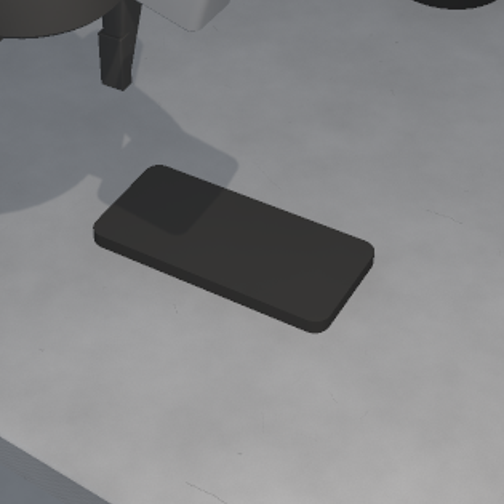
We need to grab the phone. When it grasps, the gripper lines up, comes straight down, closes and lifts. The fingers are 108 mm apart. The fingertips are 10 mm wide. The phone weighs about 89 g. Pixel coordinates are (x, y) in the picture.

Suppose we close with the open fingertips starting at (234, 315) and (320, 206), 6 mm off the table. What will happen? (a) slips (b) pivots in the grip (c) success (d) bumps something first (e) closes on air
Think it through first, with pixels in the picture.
Way in: clear.
The fingers overlap it by 3 mm from their tips.
Width at the pads: 74 mm
Once gripped, the pads press on it head-on.
Weight: about 89 g
Center of mass: (232, 243), 31 mm horizontally from the middle of where it's gripped
The pads can hold that.
Answer: c
